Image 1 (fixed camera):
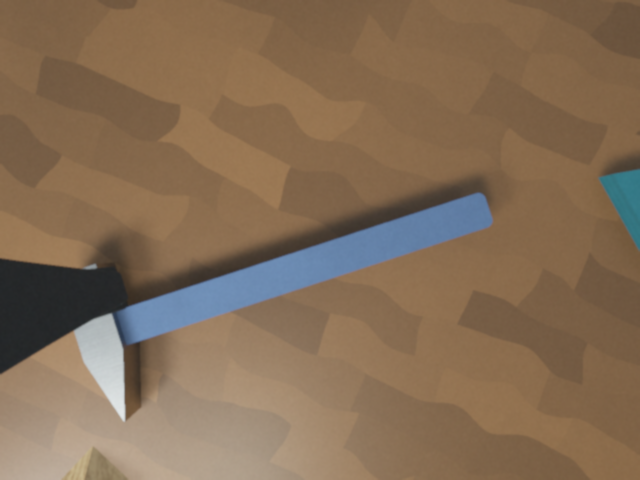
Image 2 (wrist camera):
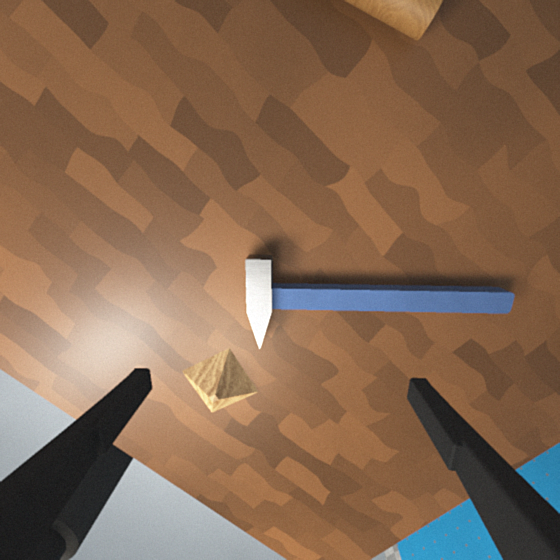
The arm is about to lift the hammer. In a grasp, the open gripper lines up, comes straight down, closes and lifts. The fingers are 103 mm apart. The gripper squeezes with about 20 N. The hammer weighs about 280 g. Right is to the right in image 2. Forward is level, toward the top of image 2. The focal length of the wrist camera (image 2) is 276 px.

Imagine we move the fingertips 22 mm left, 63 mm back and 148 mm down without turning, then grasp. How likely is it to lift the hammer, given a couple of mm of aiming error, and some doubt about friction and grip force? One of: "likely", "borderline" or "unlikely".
borderline
